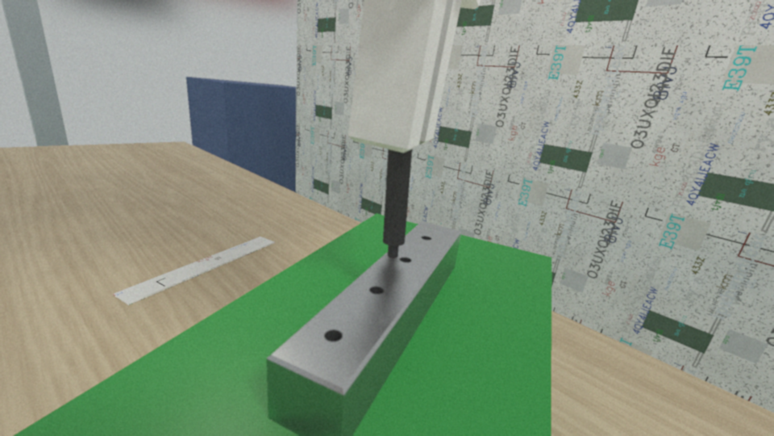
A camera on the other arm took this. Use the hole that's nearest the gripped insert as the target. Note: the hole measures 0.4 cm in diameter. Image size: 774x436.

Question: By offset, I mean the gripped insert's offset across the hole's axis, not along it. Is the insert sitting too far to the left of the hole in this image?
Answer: Yes
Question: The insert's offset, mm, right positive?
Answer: -4.3 mm
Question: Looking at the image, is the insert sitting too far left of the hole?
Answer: Yes
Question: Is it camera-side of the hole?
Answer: No.
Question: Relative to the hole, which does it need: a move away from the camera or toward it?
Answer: toward
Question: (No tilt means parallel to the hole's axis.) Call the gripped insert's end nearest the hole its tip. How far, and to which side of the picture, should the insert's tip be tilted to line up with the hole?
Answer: 2° to the left
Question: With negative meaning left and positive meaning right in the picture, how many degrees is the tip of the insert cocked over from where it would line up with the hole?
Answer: 2°
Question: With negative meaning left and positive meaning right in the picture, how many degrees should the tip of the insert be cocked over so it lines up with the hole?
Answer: -2°
